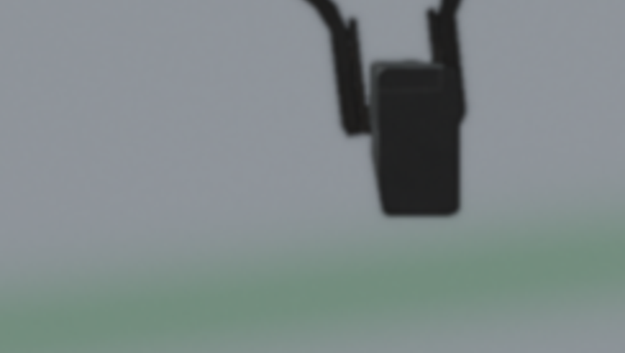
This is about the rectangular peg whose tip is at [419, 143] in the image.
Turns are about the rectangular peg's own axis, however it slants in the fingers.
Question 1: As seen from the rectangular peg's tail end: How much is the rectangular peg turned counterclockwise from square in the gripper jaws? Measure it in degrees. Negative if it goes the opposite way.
+6
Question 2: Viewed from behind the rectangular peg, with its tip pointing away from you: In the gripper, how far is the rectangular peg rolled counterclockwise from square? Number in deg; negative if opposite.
+6
